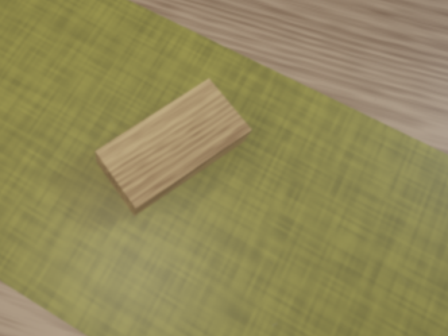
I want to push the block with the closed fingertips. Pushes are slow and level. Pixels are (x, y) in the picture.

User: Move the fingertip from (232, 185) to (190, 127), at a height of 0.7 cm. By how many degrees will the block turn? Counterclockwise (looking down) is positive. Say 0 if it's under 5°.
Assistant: 32
